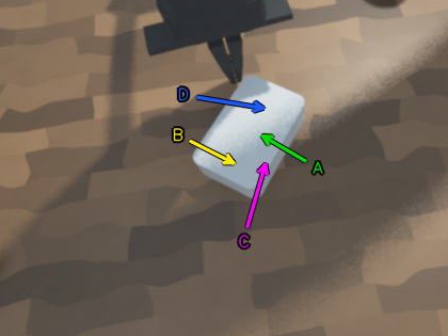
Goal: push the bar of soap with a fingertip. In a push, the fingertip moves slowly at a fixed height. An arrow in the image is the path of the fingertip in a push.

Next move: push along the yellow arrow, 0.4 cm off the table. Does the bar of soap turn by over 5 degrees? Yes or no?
Yes
